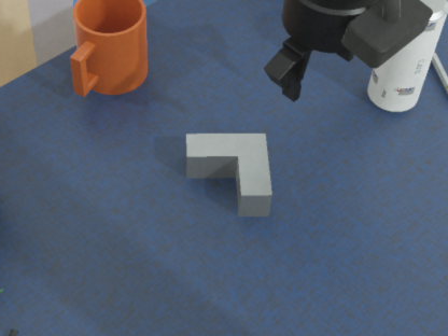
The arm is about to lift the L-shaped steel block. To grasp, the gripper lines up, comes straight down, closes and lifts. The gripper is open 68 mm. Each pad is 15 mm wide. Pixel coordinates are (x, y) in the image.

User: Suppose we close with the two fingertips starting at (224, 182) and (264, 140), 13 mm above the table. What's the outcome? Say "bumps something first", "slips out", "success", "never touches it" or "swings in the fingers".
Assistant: success
